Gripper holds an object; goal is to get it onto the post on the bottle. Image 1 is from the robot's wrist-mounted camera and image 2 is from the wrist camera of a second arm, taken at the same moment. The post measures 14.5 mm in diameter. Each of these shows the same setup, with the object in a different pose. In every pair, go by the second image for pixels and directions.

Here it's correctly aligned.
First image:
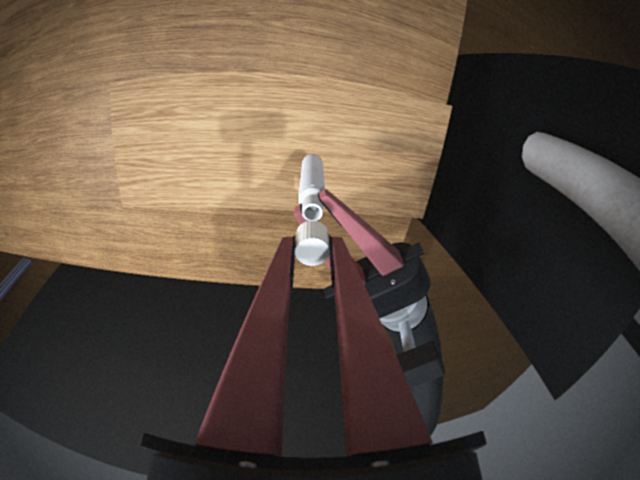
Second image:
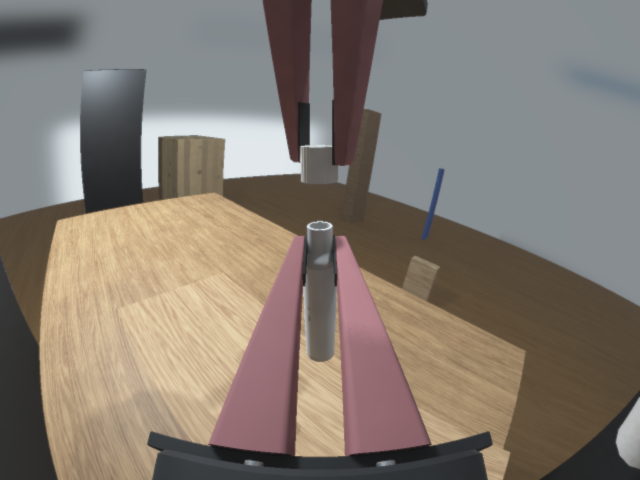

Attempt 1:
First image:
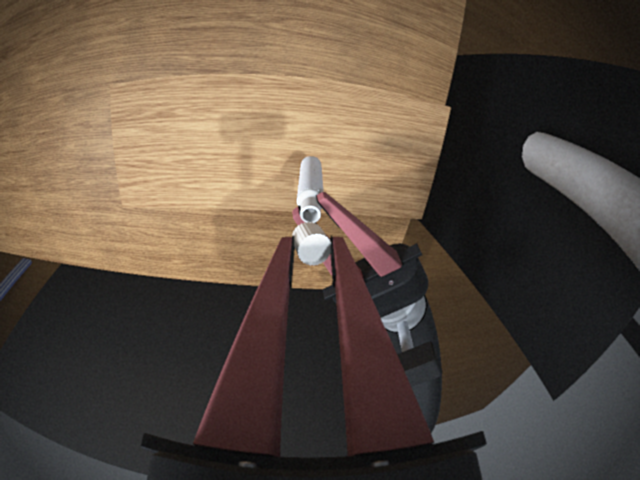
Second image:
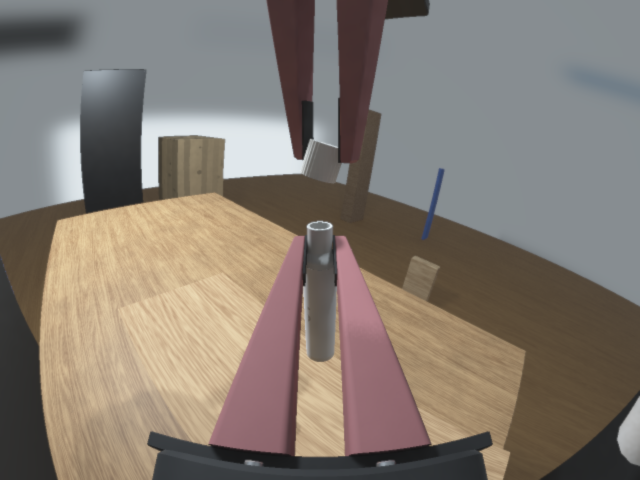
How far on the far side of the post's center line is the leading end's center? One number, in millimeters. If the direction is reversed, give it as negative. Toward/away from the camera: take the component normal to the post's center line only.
1.5
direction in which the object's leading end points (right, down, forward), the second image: [-0.30, 0.88, 0.37]

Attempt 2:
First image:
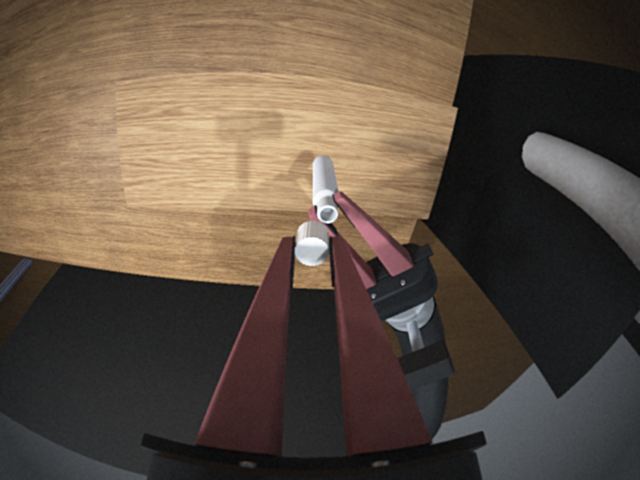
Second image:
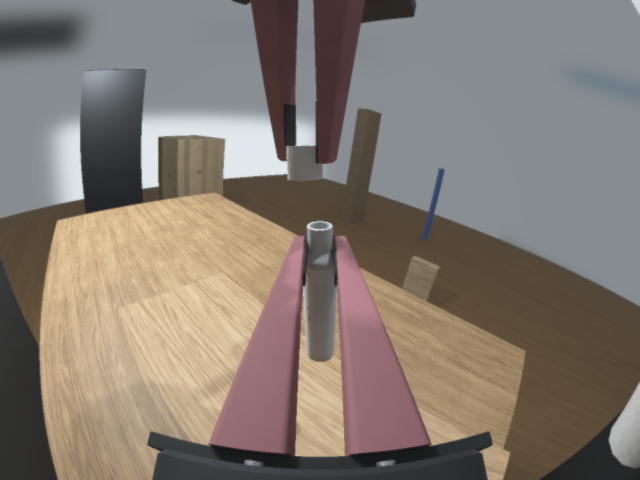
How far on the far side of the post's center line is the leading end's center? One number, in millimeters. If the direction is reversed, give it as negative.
7.0
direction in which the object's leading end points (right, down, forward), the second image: [0.02, 0.94, 0.35]

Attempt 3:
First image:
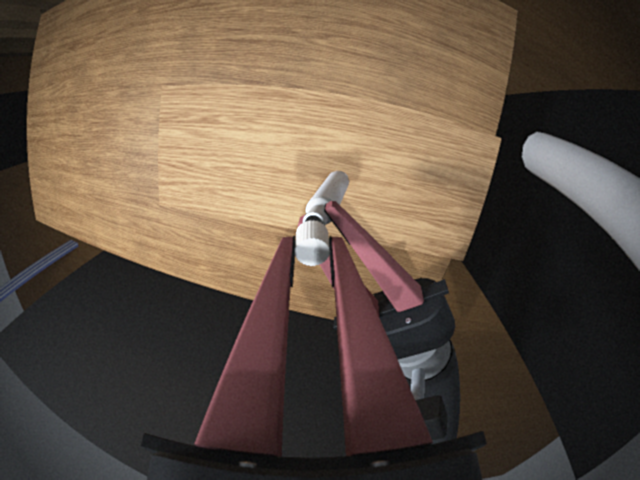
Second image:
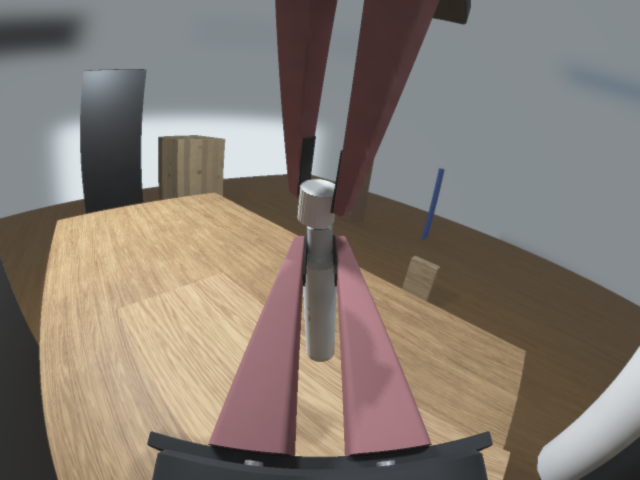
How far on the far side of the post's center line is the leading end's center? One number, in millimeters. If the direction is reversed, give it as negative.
-4.2
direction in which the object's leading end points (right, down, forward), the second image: [-0.12, 0.79, 0.60]

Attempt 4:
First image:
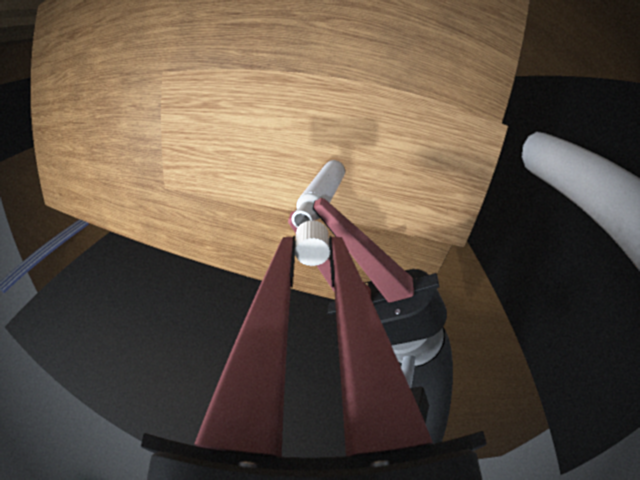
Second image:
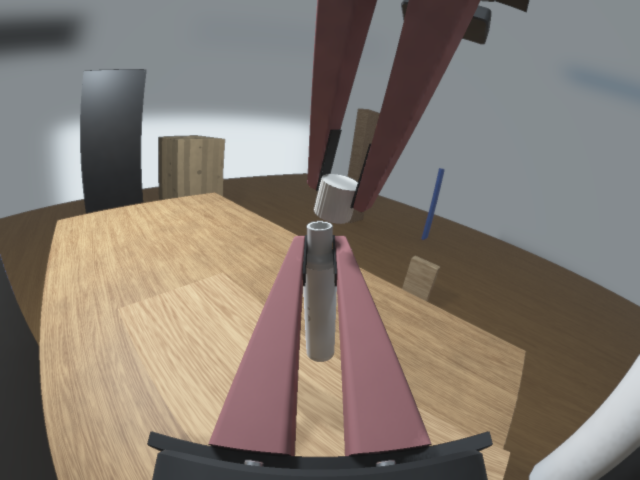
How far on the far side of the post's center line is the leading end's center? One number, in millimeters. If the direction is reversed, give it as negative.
-7.3
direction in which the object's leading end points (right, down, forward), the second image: [-0.22, 0.81, 0.54]
